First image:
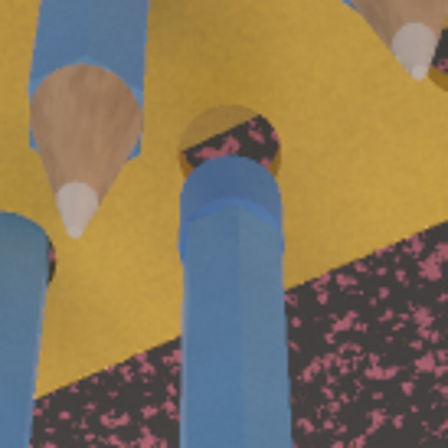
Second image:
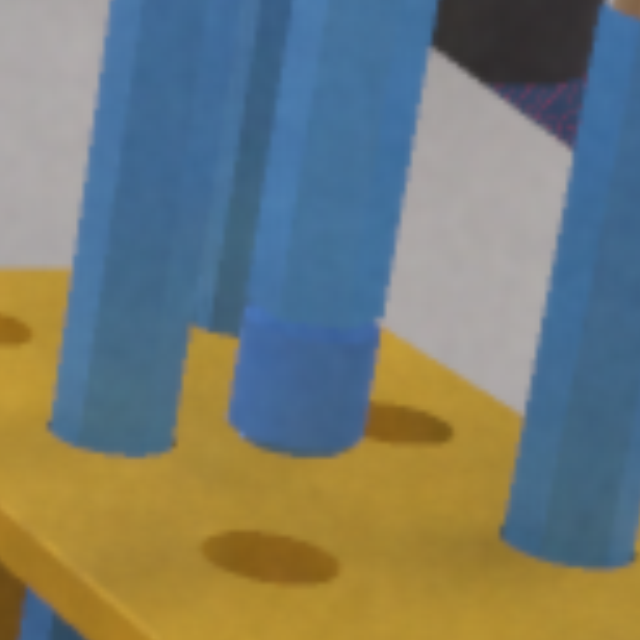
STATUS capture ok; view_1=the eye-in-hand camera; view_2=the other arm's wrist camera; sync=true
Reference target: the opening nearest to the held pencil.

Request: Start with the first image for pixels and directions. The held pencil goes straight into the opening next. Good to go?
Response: Yes. It's lined up and straight, so slide it straight in.
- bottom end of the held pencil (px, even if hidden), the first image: (230, 199)
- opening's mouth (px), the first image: (230, 155)
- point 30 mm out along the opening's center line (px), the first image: (232, 315)
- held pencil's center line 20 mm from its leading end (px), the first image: (232, 310)
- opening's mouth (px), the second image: (270, 557)
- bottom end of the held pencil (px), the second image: (292, 439)
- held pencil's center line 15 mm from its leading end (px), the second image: (325, 241)
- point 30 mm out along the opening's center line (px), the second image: (336, 165)
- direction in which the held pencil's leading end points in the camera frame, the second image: [-0.09, 0.94, 0.33]
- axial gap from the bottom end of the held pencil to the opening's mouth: 9.3 mm
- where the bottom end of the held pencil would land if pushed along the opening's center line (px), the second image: (273, 558)
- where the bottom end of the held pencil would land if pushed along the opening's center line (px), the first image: (229, 153)
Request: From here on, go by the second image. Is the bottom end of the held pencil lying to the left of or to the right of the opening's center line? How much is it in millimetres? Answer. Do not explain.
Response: 0.2 mm right
